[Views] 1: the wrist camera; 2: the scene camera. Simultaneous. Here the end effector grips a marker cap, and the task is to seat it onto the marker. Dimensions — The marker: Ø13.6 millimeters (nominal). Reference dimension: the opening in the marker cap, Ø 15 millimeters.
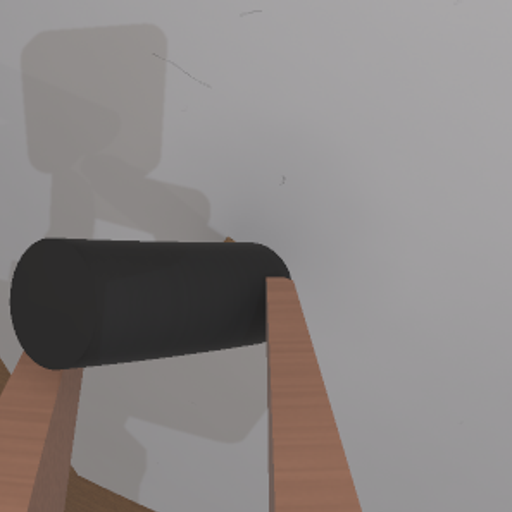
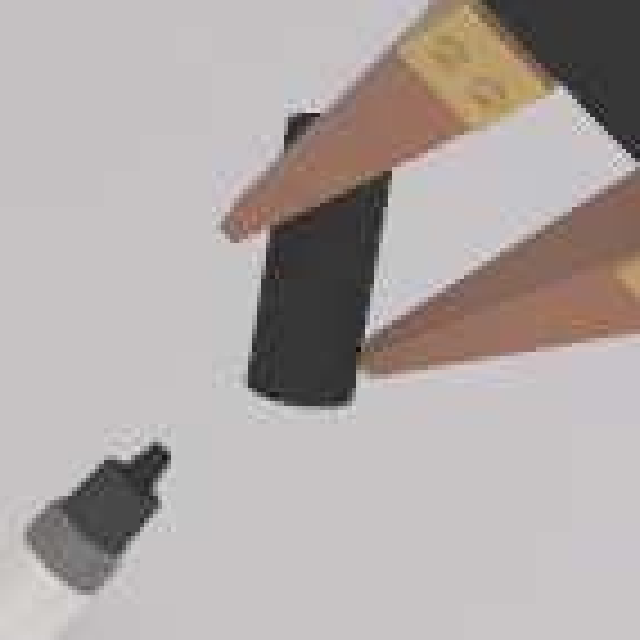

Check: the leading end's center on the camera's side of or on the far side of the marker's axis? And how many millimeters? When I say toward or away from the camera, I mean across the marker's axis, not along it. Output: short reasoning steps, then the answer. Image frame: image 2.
Leading end at [299, 391], marker at [163, 450]
Gap along the axis ≈ 22.5 mm
Pushed straight on, it lands at [209, 487]
Its miss has a component of 4.6 px away from the camera
Scale that way ≈ 1.41 px/mm
Offset = 4.6 / 1.41 = 3.3 mm
Final answer: far side, 3.3 mm
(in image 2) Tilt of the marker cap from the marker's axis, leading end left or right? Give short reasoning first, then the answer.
Leading end at [299, 391]
30 mm back along its center line: [328, 216]
If it were straight, that would be at [423, 259]
The difference has a component of 98.9 px left
At about 6.1 px/mm, that's 98.9 / 6.1 = 16.2 mm
Its rear end leans asin(16.2 / 30) = 33° that way, so its leading end points right
Final answer: right
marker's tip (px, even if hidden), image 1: [205, 291]
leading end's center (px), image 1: [251, 293]
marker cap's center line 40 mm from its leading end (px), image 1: [77, 303]
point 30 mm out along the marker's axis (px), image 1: [186, 301]
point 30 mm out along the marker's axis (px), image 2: [284, 320]
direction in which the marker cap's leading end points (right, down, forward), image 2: [-0.12, 0.90, 0.41]
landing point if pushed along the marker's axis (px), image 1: [256, 287]
